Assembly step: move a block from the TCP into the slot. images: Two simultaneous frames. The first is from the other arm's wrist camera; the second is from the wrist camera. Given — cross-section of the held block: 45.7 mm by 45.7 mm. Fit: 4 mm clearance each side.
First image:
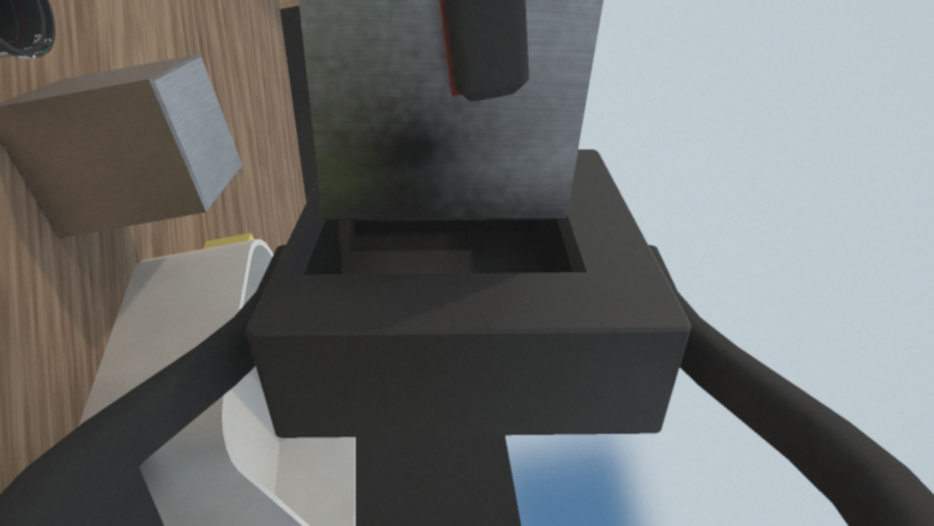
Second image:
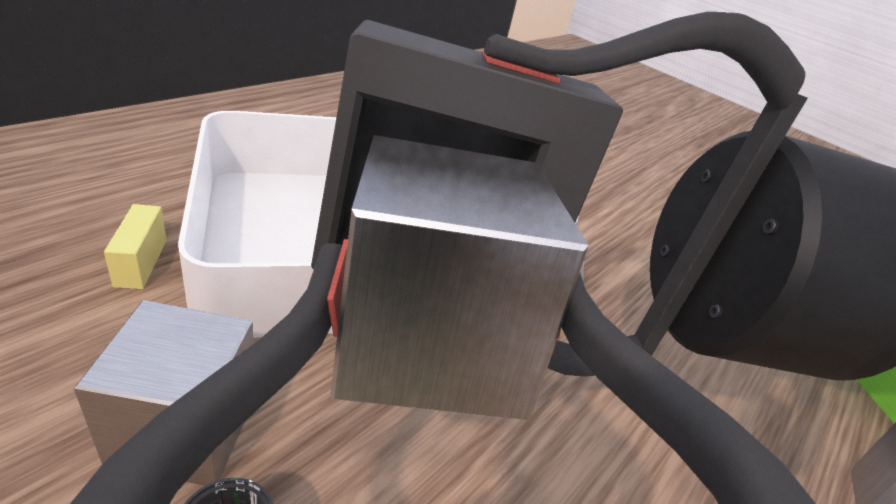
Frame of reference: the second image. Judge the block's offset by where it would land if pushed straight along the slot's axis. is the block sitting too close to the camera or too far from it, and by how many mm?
too far from the camera, 0.8 mm
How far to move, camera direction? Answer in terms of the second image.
0.8 mm toward the camera.
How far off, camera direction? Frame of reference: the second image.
0.8 mm too far from the camera.
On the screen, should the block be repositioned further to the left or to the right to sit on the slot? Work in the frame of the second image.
It should be repositioned further to the left.
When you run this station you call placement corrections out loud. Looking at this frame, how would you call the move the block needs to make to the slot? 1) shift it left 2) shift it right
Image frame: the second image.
1
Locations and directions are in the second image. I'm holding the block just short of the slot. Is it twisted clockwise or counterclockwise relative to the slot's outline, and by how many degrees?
Counterclockwise, 5 degrees.
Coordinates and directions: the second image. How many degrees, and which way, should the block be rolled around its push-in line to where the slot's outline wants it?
5° clockwise.
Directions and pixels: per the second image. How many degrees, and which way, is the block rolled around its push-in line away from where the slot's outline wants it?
5° counterclockwise.
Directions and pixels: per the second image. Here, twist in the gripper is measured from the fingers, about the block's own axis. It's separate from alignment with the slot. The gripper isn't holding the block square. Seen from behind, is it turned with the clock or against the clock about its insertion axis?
It's turned with the clock.
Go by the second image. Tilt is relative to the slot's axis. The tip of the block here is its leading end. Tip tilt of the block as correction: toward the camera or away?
As correction, the tip should be tilted 3° toward the camera.
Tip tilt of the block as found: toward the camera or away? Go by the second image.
As found, the tip is tilted 3° away from the camera.
